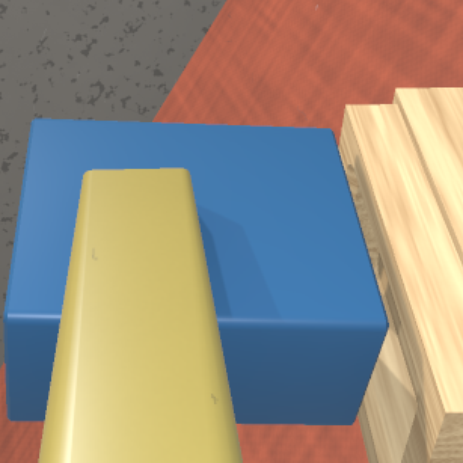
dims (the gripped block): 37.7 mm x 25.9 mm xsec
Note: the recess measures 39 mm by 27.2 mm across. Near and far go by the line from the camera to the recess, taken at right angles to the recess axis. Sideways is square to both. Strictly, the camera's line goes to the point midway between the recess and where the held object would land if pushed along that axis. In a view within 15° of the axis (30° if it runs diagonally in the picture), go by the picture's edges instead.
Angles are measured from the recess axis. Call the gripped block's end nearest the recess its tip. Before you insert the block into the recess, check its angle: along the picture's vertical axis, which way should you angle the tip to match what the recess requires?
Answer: Up
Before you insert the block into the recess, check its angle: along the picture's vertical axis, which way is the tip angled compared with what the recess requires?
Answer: Down
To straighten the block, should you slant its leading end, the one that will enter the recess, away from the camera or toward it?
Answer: toward
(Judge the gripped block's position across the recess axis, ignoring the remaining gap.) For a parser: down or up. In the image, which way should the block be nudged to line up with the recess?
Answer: down
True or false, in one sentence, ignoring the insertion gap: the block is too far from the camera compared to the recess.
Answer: False, it is not too far from the camera.
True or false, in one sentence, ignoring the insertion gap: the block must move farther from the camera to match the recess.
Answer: True, it must move farther from the camera.
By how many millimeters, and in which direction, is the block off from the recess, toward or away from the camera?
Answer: 8.1 mm toward the camera
